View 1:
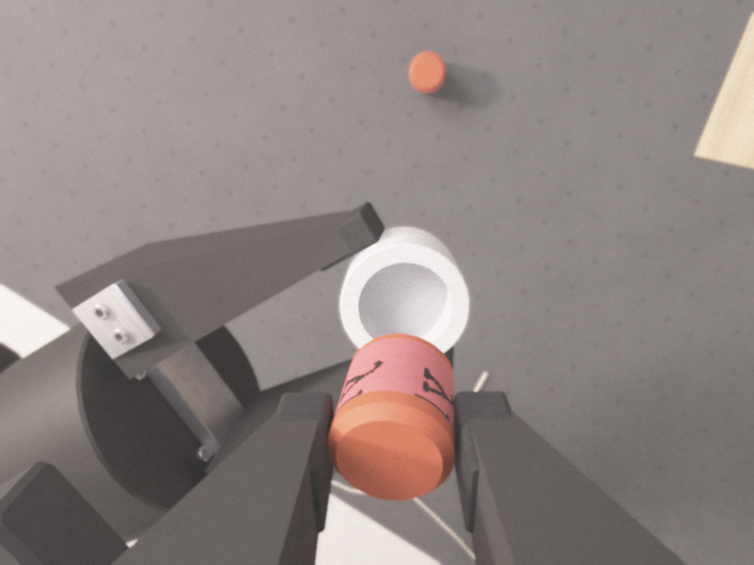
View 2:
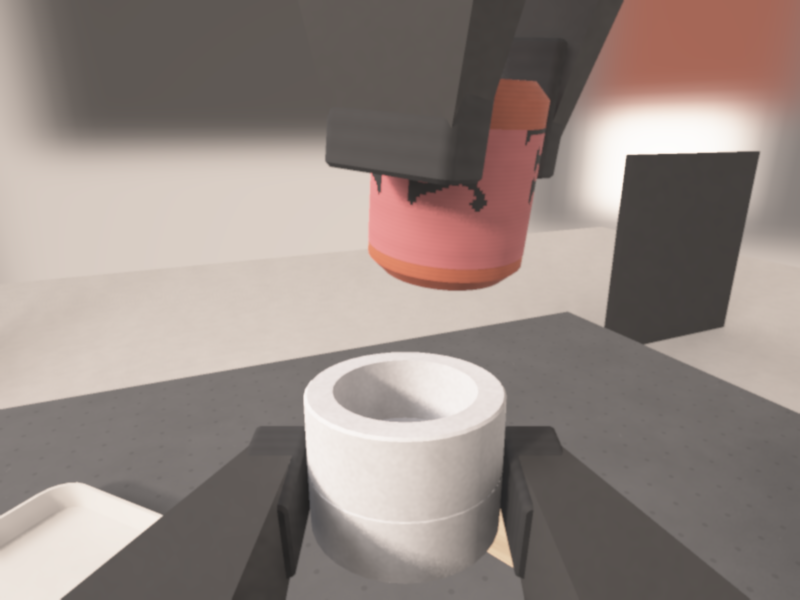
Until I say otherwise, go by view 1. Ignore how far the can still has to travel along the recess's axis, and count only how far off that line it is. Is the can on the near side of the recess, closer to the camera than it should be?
No
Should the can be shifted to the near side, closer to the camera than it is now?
Yes
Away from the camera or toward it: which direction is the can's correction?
Toward the camera.
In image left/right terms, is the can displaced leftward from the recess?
Yes
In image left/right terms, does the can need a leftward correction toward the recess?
No
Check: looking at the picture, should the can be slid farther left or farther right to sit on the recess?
Farther right
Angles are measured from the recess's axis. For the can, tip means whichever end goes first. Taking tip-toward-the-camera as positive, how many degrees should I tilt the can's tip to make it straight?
-7.7 degrees
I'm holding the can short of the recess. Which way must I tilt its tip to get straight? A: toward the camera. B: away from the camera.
B
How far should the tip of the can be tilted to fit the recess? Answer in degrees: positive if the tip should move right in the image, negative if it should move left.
-7.2°
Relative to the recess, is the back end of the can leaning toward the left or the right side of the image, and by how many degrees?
Toward the left side, 7.2 degrees
